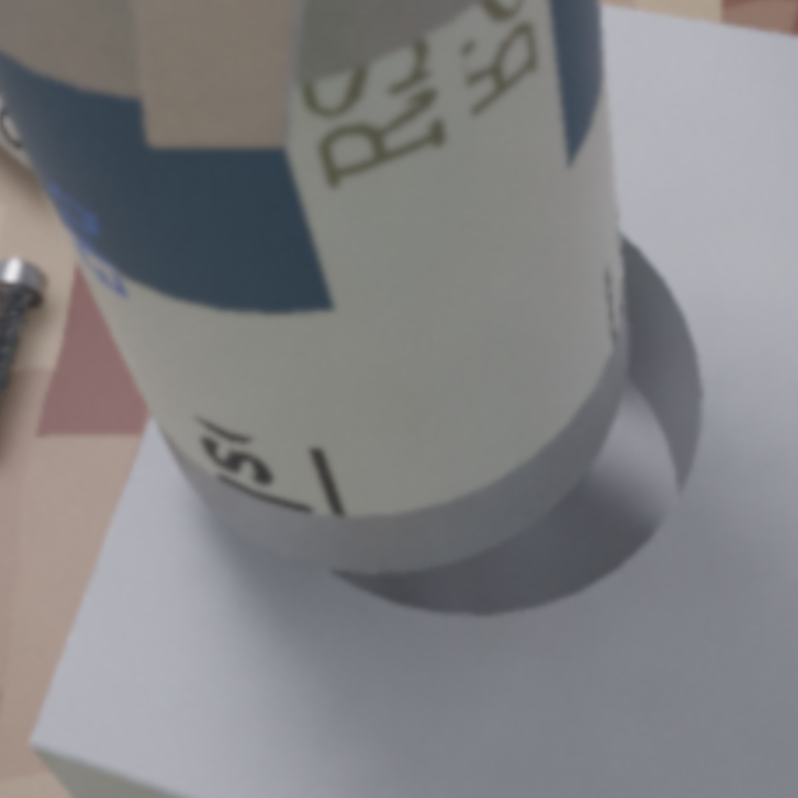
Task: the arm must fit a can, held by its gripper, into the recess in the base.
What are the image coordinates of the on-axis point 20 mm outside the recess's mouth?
x=454, y=292
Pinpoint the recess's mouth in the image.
x=458, y=371
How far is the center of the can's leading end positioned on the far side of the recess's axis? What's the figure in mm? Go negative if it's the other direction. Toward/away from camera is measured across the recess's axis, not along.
-1.0
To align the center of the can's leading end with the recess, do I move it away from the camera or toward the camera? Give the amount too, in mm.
Away, 1.0 mm
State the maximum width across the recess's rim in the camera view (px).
478 px
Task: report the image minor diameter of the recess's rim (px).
439 px
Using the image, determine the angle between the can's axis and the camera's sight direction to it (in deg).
33 degrees
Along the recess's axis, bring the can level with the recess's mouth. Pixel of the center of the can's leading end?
x=390, y=383
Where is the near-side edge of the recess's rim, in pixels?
x=484, y=615
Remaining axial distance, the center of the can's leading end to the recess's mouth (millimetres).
9.5 mm
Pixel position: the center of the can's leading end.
x=385, y=348
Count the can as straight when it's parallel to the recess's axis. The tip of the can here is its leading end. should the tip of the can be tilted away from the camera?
yes
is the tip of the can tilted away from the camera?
no
